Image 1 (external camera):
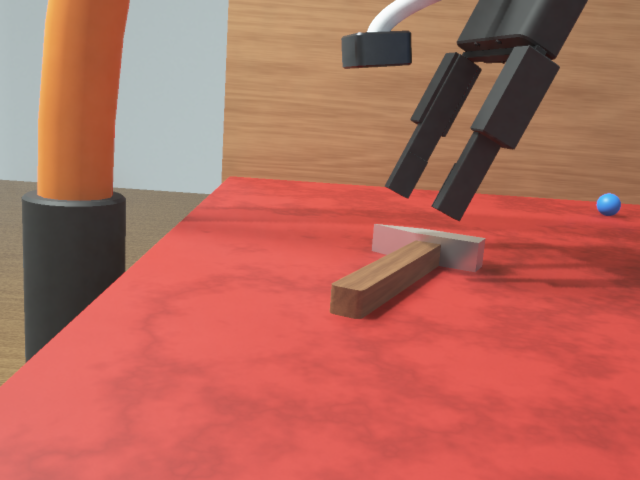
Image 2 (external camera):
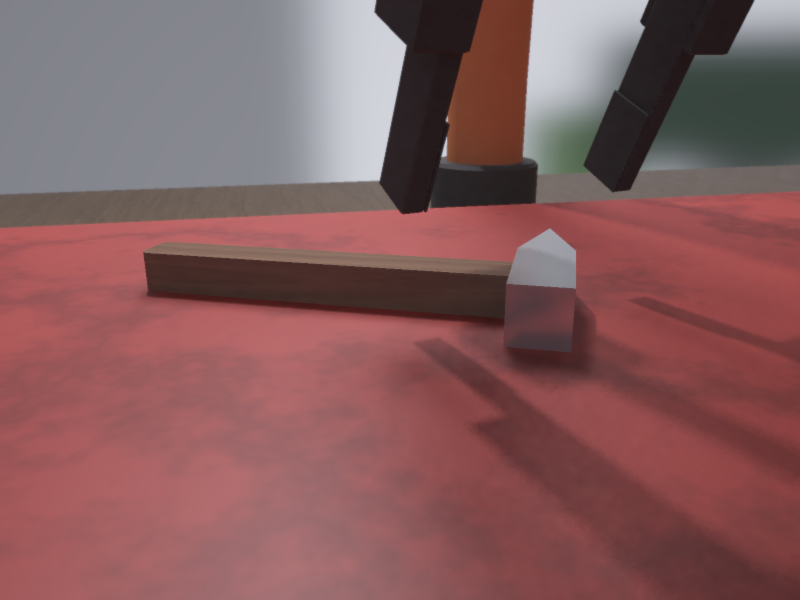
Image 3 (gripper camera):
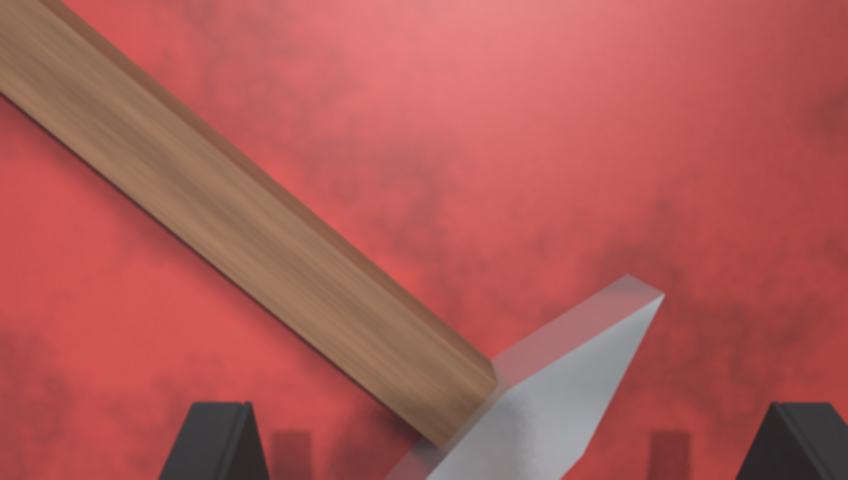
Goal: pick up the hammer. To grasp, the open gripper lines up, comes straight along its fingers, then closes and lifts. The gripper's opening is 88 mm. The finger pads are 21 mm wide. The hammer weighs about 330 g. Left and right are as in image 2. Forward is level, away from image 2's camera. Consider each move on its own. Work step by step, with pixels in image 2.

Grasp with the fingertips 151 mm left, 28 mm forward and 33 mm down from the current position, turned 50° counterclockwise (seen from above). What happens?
Open fingertips: [103, 278] and [212, 229]
Their height above the table: 15 mm
Way in: clear.
The fingers overlap it by 7 mm from their tips.
Width at the pads: 20 mm
Once gripped, the pads press on it head-on.
Weight: about 330 g
Center of mass: [518, 286]
That's more twist than the pads can resist.
Answer: It swings in the fingers, since they grip too far from its center of mass.

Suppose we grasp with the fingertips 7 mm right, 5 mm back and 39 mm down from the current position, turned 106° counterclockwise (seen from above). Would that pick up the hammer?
Open fingertips: [448, 262] and [624, 309]
Their height above the table: 10 mm
Way in: clear.
The fingers overlap it by 20 mm from their tips.
Width at the pads: 48 mm
Once gripped, the pads press on it about 10° from head-on.
Weight: about 330 g
Center of mass: [518, 286]
The pads can hold that.
Answer: Yes

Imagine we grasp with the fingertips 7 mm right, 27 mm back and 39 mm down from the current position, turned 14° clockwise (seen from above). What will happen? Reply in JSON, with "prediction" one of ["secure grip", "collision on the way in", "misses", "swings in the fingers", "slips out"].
Open fingertips: [425, 309] and [642, 291]
Their height above the table: 10 mm
Way in: clear.
The fingers overlap it by 20 mm from their tips.
Width at the pads: 38 mm
Once gripped, the pads press on it about 15° from head-on.
Weight: about 330 g
Center of mass: [518, 286]
The pads can hold that.
Answer: {"prediction": "secure grip"}

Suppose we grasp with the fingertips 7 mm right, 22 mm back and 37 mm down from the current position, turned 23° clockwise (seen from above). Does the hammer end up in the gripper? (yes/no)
Open fingertips: [420, 295] and [645, 289]
Their height above the table: 11 mm
Way in: clear.
The fingers overlap it by 18 mm from their tips.
Width at the pads: 38 mm
Once gripped, the pads press on it about 20° from head-on.
Weight: about 330 g
Center of mass: [518, 286]
The pads can hold that.
Answer: yes

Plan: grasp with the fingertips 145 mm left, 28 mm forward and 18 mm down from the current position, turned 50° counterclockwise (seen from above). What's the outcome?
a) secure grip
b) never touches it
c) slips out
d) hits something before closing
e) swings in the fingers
Open fingertips: [113, 240] and [221, 200]
Their height above the table: 31 mm
Way in: clear.
Between the pads: nothing. They close 10 mm short of it.
Answer: b
